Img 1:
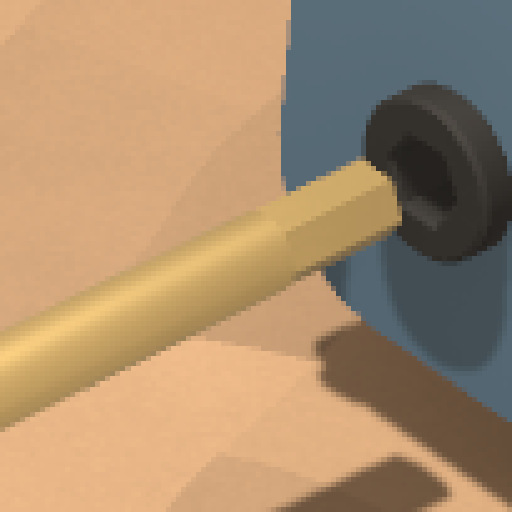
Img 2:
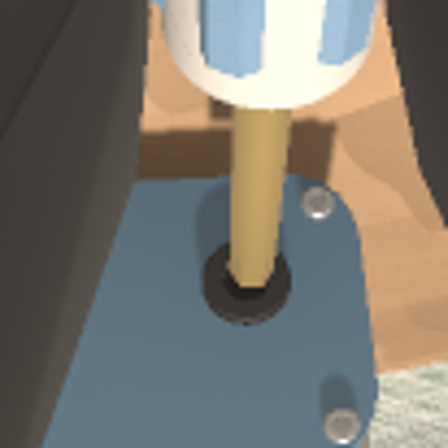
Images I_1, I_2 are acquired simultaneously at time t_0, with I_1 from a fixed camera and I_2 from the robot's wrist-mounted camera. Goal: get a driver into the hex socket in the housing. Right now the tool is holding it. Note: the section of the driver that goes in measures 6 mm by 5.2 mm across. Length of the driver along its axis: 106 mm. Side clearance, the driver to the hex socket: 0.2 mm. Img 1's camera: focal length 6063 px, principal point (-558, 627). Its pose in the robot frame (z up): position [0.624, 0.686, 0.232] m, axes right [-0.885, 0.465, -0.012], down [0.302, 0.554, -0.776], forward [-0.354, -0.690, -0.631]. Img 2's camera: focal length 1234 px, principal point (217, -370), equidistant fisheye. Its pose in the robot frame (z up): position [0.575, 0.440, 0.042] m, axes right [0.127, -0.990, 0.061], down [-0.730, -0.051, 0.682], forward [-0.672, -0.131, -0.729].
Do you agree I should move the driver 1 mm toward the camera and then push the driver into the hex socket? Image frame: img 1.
No. Swing the driver's tail end 2.7° toward the camera, pivoting on its tip. Twist it 3.5° counterclockwise, as seen from its tail end. Then make that move, and slide it straight in.
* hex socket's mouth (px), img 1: (421, 181)
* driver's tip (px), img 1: (376, 196)
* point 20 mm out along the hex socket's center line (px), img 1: (204, 284)
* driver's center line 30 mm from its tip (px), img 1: (36, 363)
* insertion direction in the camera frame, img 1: [0.81, -0.38, 0.45]
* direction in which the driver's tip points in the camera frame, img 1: [0.82, -0.40, 0.41]
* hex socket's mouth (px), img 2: (246, 278)
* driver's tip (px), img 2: (251, 270)
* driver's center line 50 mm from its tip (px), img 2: (262, 108)
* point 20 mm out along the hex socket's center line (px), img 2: (245, 234)
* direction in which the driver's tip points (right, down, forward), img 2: [0.00, 0.76, 0.65]
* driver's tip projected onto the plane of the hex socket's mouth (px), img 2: (251, 277)
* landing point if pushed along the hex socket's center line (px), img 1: (414, 178)
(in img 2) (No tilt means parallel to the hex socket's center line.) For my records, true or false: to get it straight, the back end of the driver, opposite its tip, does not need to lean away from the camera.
True
